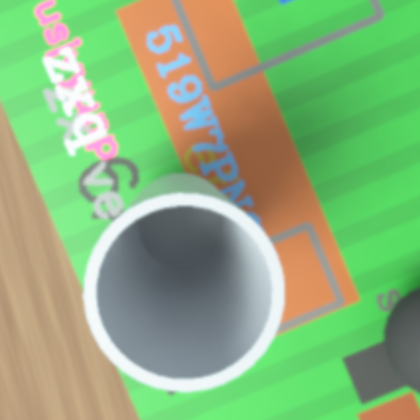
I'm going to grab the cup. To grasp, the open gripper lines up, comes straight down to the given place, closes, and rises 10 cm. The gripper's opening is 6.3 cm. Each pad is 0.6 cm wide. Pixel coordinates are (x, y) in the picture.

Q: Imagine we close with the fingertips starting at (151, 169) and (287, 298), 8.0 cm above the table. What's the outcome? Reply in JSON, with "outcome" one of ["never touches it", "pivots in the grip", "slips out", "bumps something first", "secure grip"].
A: {"outcome": "secure grip"}
